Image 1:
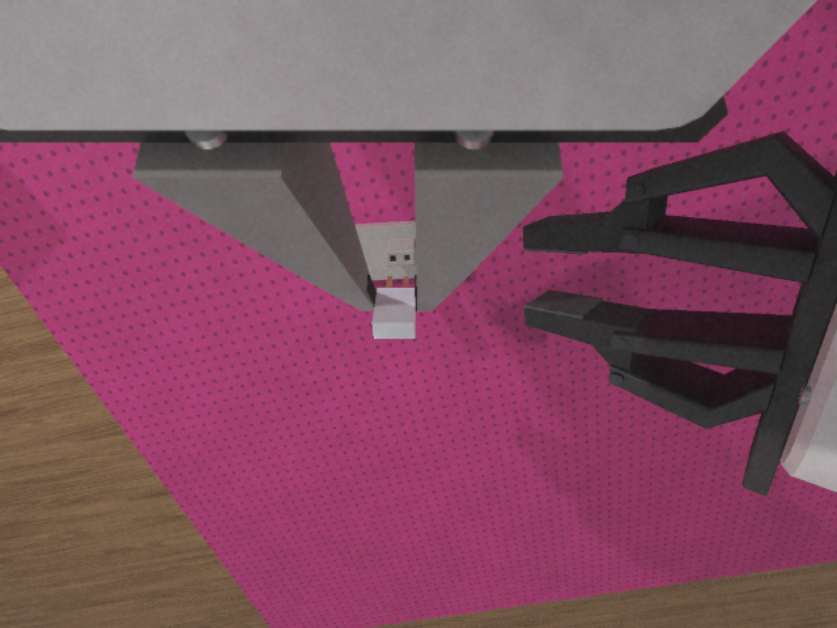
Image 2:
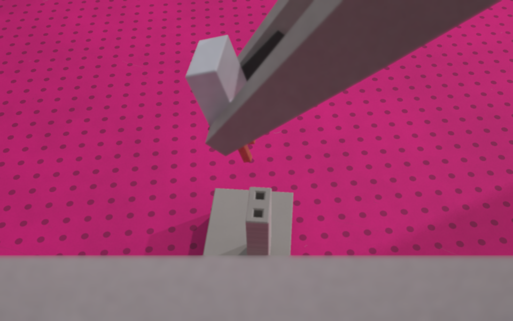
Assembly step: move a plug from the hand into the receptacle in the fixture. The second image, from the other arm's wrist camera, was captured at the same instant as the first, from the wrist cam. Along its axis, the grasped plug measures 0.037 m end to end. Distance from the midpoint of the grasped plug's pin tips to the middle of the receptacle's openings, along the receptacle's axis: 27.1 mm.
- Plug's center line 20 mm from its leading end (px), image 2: (228, 103)
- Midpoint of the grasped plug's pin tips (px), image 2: (249, 150)
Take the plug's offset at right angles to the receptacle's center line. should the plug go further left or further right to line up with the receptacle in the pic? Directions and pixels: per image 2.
further right
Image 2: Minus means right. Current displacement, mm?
2.6 mm
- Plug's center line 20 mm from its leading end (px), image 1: (396, 303)
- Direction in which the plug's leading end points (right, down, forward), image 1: [0.00, -0.66, 0.75]
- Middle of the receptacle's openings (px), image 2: (258, 204)
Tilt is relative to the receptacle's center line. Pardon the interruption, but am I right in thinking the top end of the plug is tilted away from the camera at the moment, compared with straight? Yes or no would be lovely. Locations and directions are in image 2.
Yes
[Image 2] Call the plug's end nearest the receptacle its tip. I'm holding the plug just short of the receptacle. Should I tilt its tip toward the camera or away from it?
Away from the camera.
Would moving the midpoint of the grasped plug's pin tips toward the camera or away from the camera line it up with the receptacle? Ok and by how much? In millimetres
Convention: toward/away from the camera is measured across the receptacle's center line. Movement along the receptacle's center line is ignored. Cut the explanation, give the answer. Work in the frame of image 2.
Toward, 0.5 mm
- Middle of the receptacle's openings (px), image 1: (400, 258)
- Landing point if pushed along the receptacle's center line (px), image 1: (400, 263)
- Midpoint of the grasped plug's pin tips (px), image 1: (398, 277)
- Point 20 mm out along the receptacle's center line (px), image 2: (258, 166)
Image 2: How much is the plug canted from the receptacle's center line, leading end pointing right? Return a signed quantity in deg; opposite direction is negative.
17
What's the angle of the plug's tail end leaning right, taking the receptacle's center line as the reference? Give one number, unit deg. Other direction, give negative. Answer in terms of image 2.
-17
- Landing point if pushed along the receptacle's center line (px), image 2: (251, 203)
